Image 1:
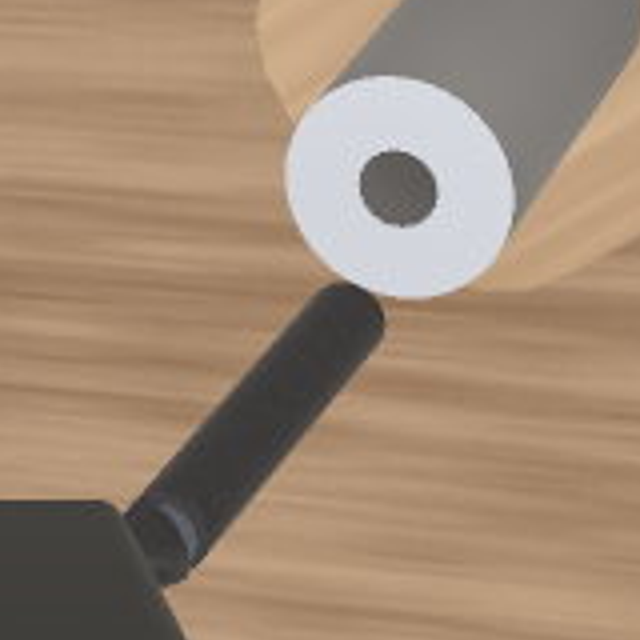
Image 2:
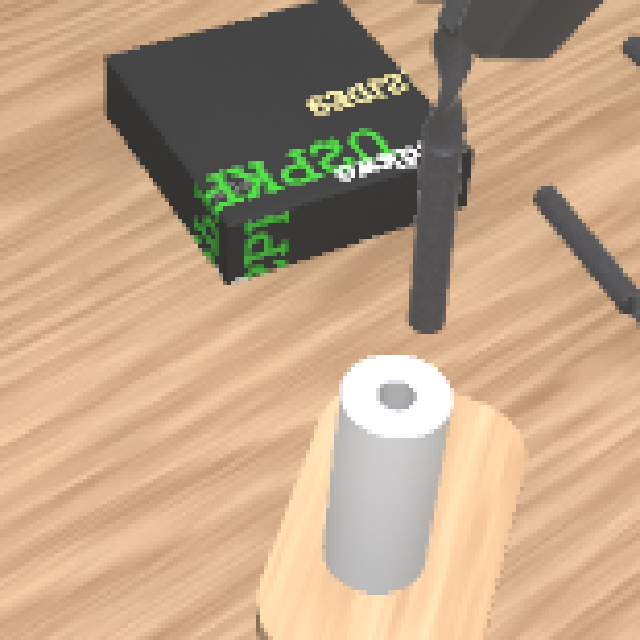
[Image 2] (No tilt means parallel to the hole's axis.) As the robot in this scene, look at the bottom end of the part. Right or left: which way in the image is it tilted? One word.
right
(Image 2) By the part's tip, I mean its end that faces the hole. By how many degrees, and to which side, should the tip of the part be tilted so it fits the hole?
2° to the left
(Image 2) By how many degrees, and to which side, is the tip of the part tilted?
2° to the right
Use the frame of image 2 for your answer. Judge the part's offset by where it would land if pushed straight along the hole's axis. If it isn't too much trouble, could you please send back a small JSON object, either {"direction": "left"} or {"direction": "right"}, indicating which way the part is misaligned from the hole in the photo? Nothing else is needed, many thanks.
{"direction": "right"}
